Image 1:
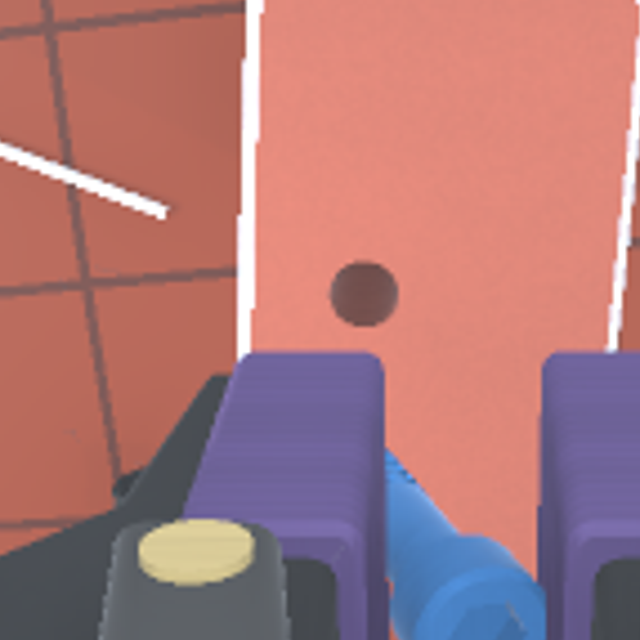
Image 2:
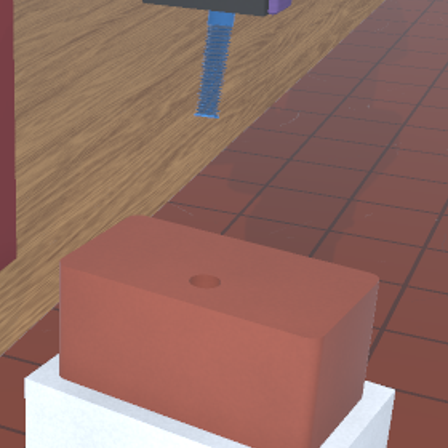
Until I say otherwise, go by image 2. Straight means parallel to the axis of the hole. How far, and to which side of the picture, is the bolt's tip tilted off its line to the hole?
5° to the left

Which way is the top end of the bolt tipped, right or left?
It's tipped right.

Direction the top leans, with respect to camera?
Away from the camera.

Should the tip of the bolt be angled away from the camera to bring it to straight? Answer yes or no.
yes

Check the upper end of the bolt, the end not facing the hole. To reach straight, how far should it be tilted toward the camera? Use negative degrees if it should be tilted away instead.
18°

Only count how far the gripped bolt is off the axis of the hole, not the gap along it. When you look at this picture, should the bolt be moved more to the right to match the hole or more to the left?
right
